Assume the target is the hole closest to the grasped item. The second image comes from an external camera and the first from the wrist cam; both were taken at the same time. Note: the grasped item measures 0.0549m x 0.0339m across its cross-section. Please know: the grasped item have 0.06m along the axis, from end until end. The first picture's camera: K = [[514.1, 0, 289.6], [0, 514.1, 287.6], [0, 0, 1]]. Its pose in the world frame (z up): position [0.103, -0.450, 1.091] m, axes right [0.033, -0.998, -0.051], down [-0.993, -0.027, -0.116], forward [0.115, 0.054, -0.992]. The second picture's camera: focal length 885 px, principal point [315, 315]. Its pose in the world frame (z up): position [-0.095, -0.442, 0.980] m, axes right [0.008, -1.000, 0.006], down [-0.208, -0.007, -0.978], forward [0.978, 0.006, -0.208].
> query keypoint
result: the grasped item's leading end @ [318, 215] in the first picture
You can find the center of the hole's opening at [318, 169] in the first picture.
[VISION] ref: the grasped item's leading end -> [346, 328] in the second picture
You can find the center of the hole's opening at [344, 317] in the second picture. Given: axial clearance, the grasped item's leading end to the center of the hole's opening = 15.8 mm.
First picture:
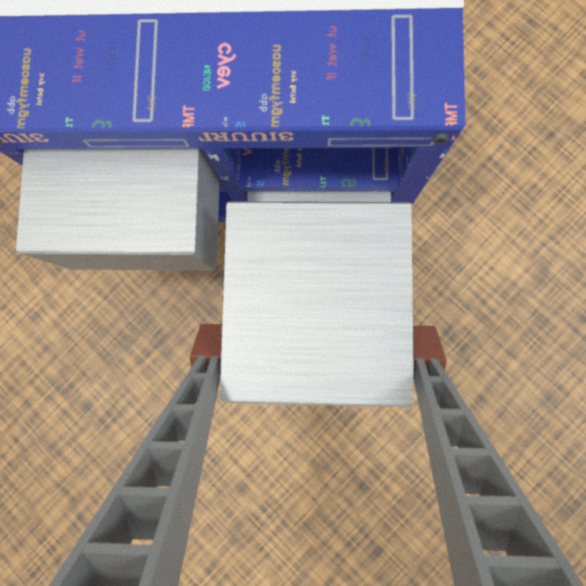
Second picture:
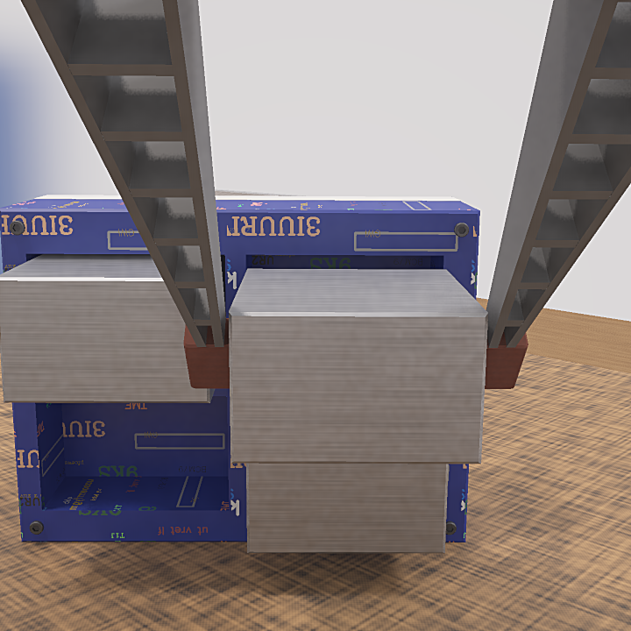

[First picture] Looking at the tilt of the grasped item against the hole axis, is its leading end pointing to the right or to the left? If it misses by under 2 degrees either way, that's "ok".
ok
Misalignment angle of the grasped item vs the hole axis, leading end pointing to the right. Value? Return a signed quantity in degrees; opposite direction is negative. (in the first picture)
0
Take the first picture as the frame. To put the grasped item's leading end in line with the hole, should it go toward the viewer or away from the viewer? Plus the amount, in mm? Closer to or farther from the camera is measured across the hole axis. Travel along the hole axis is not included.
0 mm
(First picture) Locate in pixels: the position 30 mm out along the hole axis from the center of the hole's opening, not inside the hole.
[318, 257]
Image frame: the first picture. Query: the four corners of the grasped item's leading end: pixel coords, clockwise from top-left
[229, 201], [408, 201], [392, 227], [244, 226]
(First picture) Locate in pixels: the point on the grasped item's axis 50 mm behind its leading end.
[316, 368]
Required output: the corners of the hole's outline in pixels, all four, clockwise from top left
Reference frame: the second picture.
[245, 254], [444, 255], [439, 377], [247, 376]
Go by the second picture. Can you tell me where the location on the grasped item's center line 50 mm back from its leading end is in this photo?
[355, 377]
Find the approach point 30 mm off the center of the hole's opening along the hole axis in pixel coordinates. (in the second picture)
[348, 340]
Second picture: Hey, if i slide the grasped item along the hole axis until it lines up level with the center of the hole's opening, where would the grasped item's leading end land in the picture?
[343, 316]
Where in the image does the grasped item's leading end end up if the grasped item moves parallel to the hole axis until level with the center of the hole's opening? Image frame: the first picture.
[318, 169]
